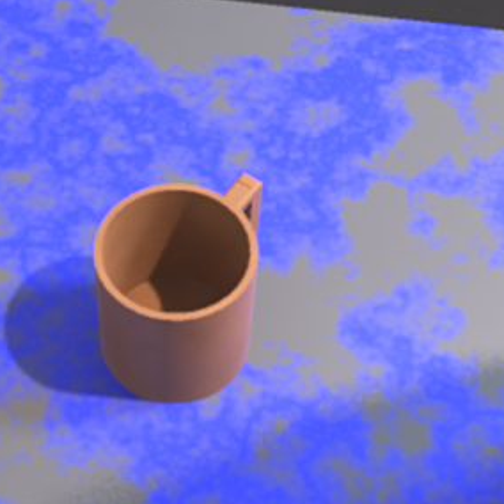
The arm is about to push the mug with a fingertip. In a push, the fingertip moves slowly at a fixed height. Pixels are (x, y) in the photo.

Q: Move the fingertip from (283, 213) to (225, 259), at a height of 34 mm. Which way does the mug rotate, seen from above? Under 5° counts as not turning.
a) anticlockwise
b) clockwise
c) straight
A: c
